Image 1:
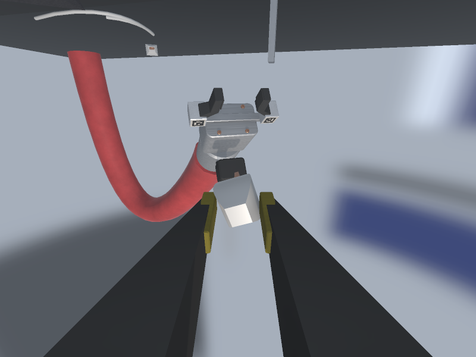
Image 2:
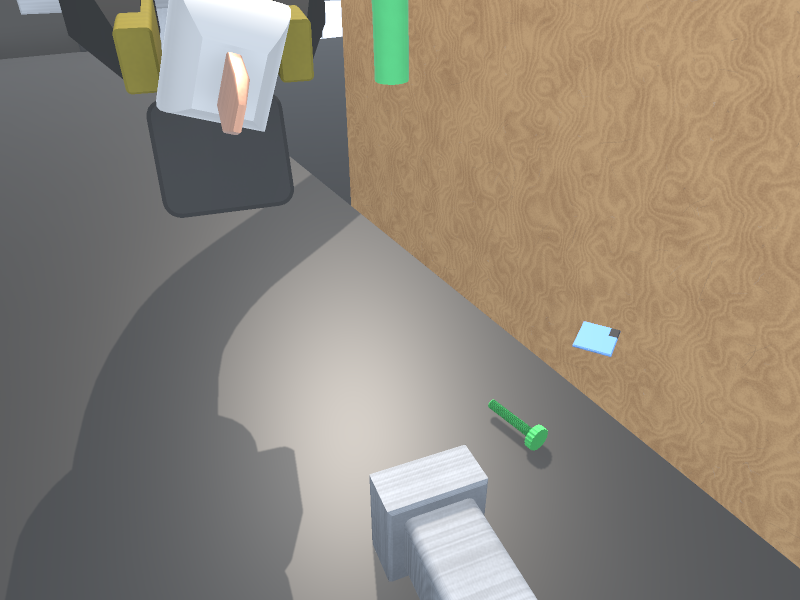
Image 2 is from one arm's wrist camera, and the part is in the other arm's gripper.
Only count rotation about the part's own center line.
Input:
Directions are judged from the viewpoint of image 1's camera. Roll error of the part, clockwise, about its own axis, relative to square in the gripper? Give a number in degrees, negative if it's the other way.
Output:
-18
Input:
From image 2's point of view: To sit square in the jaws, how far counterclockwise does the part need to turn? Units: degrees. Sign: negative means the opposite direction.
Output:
18
